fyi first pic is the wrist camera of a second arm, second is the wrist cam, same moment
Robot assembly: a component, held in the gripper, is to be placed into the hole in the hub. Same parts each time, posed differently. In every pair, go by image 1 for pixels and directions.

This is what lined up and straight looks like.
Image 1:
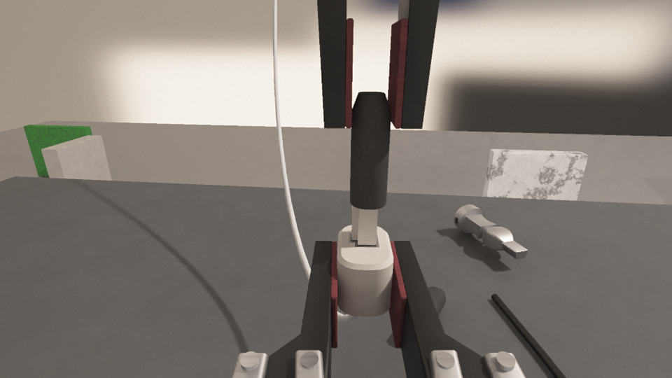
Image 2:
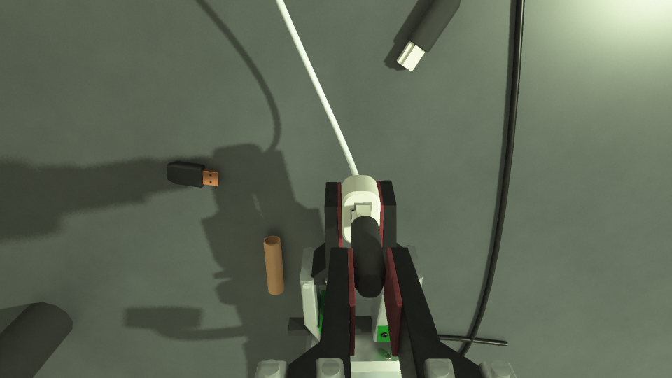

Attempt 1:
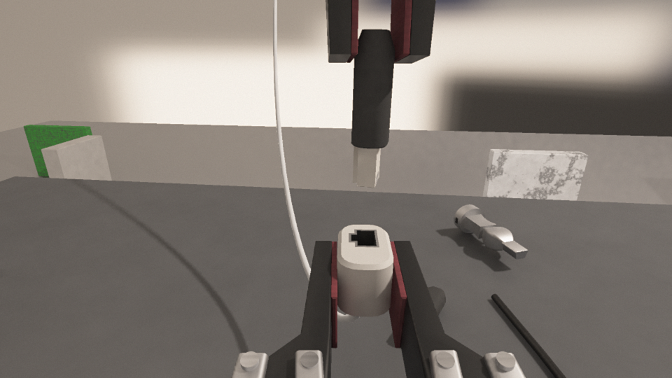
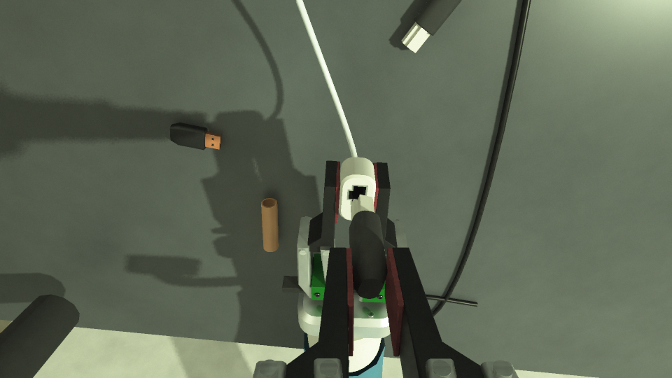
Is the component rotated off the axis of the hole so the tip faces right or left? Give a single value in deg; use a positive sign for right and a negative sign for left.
-1
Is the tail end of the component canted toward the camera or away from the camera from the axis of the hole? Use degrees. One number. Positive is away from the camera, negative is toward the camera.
0
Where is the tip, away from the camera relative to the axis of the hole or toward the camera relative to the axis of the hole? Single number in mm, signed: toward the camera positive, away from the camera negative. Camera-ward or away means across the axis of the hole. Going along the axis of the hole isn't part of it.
-8.2
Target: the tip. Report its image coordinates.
(368, 182)
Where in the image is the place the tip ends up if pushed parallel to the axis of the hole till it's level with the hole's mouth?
(366, 228)
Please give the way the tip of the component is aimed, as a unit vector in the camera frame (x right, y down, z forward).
[-0.02, 0.93, 0.36]

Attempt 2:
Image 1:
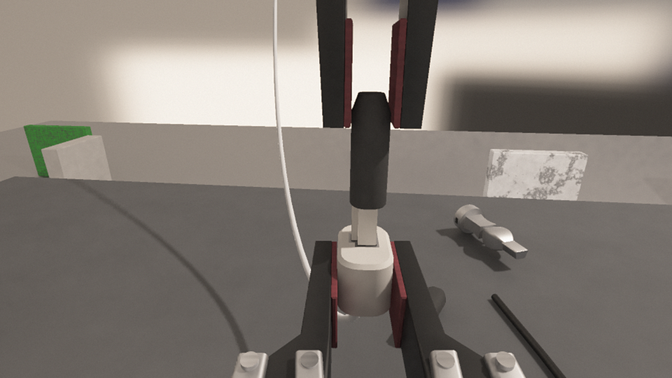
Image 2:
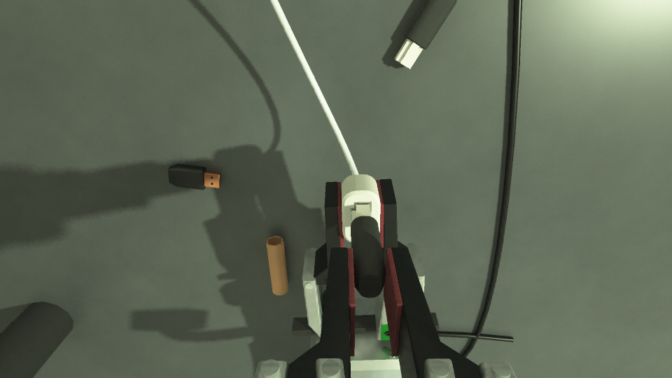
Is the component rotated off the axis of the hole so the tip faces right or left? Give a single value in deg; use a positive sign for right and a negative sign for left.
0
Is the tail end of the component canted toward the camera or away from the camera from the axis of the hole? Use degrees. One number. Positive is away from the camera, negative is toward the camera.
0
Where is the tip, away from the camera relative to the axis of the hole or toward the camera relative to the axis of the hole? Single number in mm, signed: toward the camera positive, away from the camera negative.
0.1
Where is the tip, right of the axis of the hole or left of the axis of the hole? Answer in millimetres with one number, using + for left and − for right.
0.1
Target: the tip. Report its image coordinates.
(366, 237)
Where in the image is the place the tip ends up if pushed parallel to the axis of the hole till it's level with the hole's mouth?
(366, 238)
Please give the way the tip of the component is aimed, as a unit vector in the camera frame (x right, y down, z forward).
[0.00, 0.93, 0.36]

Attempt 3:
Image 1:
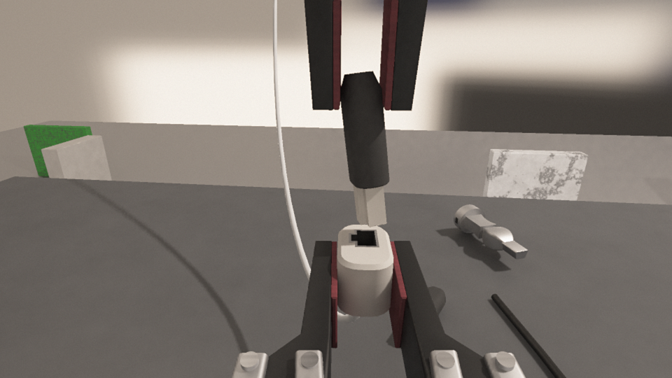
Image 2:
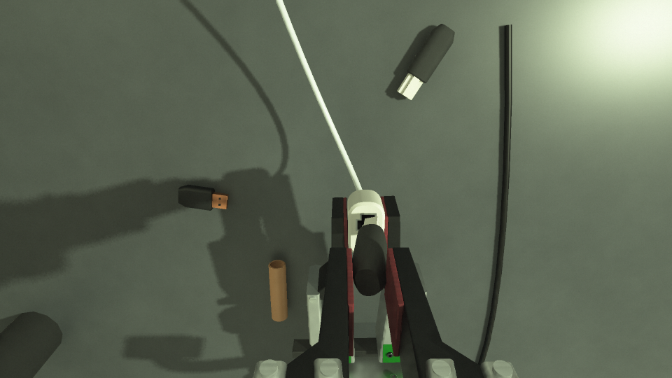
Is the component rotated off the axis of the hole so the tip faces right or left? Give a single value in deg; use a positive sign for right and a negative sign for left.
8
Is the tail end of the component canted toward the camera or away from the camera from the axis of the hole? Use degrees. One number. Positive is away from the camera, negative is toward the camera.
2
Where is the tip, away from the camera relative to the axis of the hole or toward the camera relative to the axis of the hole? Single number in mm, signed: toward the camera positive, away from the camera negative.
-1.8
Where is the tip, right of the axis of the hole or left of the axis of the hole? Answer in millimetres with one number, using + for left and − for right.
-2.3
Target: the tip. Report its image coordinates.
(373, 220)
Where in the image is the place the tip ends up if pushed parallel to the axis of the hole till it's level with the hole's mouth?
(372, 236)
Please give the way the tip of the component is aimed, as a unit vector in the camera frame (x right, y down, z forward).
[0.12, 0.94, 0.31]

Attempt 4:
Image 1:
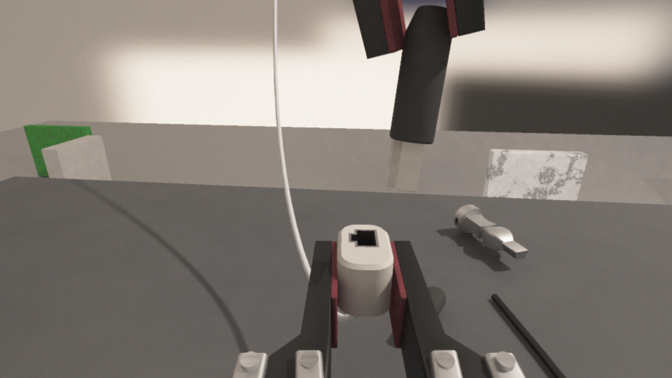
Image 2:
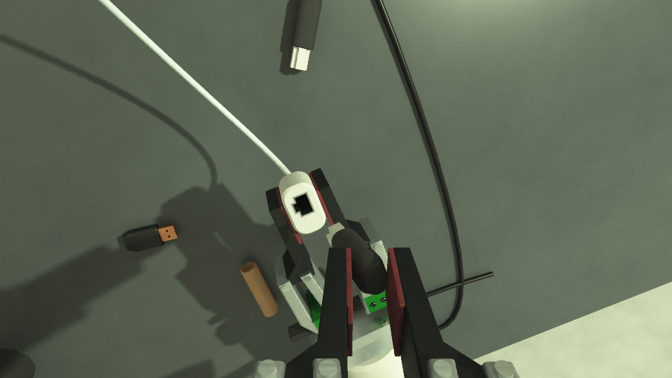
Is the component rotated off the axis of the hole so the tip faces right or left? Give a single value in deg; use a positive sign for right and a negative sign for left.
-5
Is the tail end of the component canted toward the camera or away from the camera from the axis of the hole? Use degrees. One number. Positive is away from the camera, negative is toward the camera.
9
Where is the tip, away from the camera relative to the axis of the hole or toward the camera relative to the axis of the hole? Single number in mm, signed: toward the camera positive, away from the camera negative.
9.5
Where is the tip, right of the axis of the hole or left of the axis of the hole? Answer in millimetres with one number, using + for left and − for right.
-11.6
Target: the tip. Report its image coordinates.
(402, 186)
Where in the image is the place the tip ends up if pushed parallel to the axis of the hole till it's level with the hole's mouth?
(397, 253)
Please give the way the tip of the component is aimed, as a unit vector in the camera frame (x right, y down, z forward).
[-0.12, 0.97, 0.23]

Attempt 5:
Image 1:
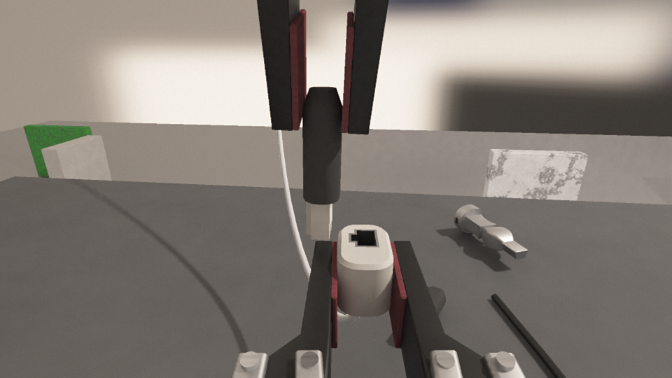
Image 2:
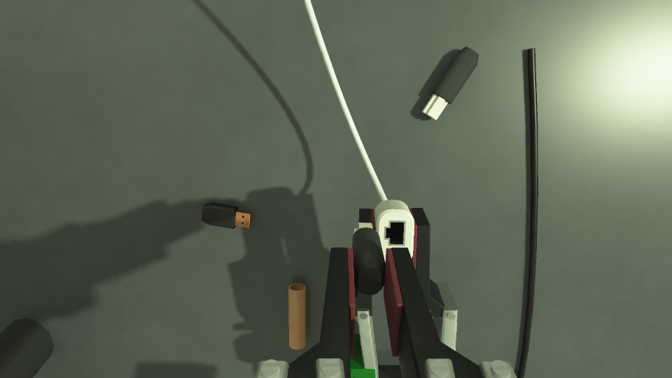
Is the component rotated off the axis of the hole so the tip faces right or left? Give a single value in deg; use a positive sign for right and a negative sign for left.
-1
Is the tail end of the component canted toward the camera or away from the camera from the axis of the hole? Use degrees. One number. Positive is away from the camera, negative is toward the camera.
0
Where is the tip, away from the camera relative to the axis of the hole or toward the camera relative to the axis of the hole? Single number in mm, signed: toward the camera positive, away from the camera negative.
-0.3
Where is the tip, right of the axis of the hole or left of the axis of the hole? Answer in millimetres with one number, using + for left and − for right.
16.7
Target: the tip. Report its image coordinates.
(321, 233)
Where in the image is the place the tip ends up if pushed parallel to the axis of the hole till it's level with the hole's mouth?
(321, 236)
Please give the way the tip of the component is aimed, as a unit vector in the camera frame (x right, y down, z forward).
[-0.02, 0.93, 0.36]
